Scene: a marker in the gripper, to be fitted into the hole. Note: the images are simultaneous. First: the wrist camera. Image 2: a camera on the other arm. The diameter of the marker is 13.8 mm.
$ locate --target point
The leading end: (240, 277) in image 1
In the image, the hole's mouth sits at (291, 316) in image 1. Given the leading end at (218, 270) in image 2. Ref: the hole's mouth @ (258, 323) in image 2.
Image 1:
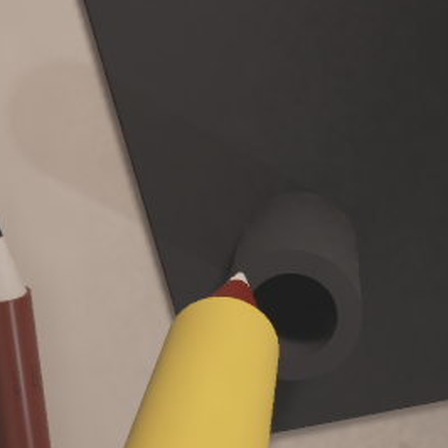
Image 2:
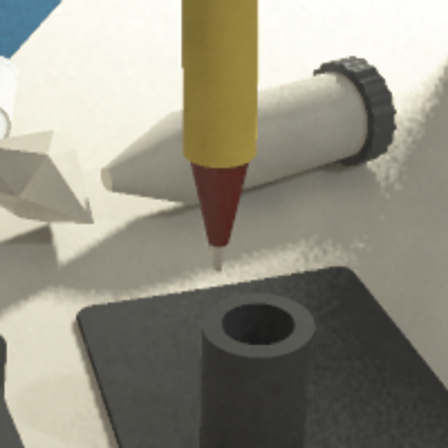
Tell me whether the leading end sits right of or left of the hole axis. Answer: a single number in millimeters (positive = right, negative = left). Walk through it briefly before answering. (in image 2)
Leading end at (218, 270), hole at (258, 323)
Gap along the axis ≈ 7.1 mm
Pushed straight in, it lands at (217, 300)
Its miss has a component of 41.3 px left
Scale that way ≈ 5.06 px/mm
Offset = 41.3 / 5.06 = 8.2 mm
Answer: -8.2

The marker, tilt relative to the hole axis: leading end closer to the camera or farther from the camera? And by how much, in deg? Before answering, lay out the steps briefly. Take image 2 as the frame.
Leading end at (218, 270)
50 mm back along its center line: (220, 28)
If it were straight, that would be at (219, 27)
The difference has a component of 0.6 px closer to the camera
At about 1.74 px/mm, that's 0.6 / 1.74 = 0.3 mm
Its back end leans asin(0.3 / 50) = 0° that way
Answer: 0°

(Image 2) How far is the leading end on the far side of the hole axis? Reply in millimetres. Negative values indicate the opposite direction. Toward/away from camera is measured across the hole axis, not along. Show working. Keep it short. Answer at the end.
Image 2: leading end at (218, 270), hole at (258, 323)
Image 1: leading end at (240, 277), hole at (291, 316)
Let g be the gap along the axis, d the offset away from image 2's camera, and s the offset to the right in image 2
s ≈ -8.2 mm
In image 2 it looks 10.3 mm out along the axis: 0.82 g + 0.57 d + 0.01 s = 10.3
In image 1 it looks -5.0 mm out along the axis: 0.37 g - 0.93 d + 0.01 s = -5.0
Solving: g = 7.0 mm, d = 8.1 mm
Answer: 8.1
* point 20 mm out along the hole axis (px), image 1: (286, 370)
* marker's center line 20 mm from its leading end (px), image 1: (227, 330)
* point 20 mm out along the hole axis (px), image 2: (261, 234)
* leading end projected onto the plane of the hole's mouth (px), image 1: (244, 261)
